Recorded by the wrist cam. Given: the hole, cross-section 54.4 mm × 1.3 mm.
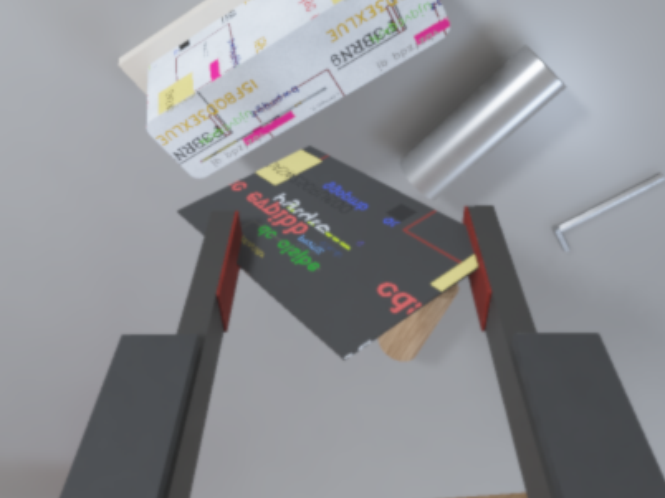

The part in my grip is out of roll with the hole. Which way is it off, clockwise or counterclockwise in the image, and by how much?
Clockwise, by 25.1°.
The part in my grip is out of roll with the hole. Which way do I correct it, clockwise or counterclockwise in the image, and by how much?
Counterclockwise, by 25.1°.
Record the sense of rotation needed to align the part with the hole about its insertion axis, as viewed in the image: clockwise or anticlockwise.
anticlockwise
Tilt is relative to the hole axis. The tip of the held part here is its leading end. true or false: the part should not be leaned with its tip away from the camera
true
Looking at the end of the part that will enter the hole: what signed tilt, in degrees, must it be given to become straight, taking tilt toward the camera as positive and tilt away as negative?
11.6°
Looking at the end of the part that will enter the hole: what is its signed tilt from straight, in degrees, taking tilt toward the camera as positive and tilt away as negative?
-11.6°
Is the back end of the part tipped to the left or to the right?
right
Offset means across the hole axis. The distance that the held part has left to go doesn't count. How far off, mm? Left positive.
8.4 mm
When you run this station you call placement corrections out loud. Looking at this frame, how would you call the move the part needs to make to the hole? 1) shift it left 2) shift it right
2
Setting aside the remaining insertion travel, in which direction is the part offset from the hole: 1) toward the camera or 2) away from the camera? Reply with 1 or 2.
2
